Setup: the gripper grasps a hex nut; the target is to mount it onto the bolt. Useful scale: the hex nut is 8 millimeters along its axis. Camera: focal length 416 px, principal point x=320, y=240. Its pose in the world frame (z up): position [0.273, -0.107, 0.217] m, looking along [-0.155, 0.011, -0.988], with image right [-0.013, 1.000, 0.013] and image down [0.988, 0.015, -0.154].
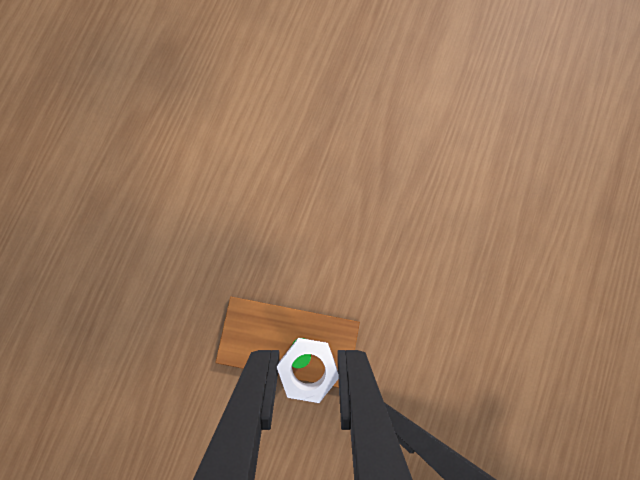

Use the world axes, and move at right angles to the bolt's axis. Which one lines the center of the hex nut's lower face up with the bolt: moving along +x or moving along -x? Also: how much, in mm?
+x, 2.2 mm
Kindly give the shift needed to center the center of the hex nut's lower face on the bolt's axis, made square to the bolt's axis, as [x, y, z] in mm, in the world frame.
[2.2, -4.6, 0.0]
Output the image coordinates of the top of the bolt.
x=299, y=356
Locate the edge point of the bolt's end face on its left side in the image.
x=287, y=356
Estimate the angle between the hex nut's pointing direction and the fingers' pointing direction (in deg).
30°
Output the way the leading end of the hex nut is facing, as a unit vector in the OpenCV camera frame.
[0.00, 0.11, 0.99]
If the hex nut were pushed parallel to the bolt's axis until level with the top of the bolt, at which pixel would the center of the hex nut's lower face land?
x=310, y=351
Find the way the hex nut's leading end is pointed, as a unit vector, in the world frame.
[-0.05, 0.01, -1.00]
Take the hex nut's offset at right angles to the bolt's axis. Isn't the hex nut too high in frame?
Yes
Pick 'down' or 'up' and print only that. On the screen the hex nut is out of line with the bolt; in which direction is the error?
up
